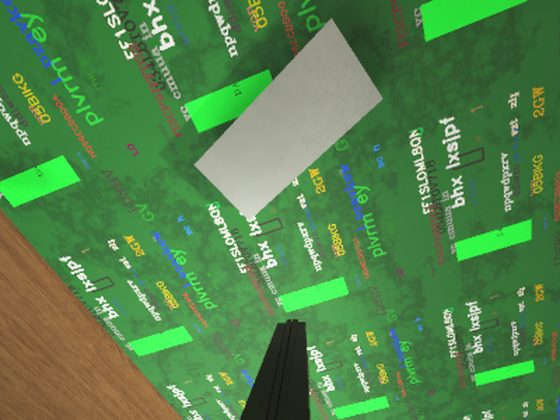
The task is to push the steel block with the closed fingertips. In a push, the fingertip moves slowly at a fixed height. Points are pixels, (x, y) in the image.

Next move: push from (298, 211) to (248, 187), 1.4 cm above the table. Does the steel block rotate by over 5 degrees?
Yes
